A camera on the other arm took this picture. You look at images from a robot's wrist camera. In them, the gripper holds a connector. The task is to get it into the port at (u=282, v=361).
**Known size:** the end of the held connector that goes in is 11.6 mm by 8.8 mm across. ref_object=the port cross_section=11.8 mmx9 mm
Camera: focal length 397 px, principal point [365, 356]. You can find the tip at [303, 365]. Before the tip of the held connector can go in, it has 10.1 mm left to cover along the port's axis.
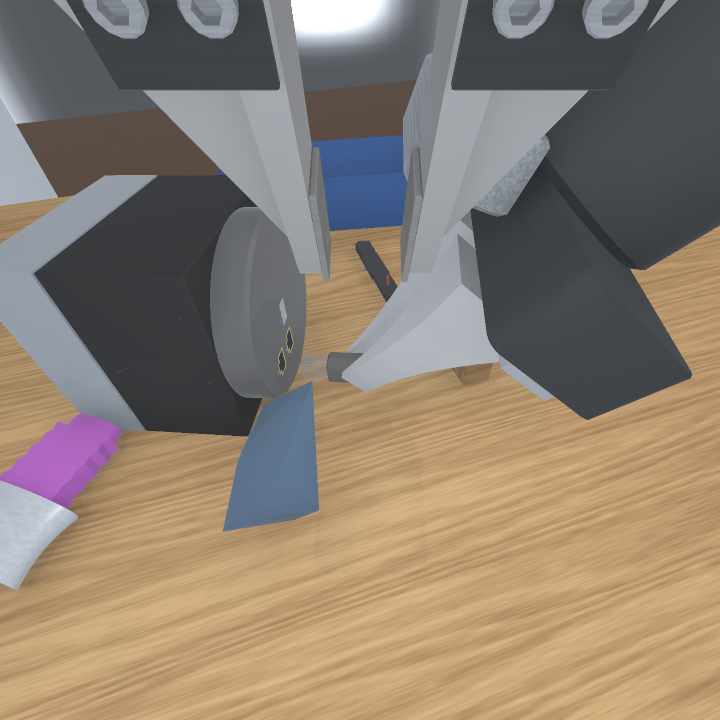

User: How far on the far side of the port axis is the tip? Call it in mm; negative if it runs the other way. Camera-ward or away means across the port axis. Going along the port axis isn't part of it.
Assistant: 7.0
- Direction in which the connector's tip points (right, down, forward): [-0.99, -0.04, 0.13]
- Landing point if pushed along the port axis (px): [285, 365]
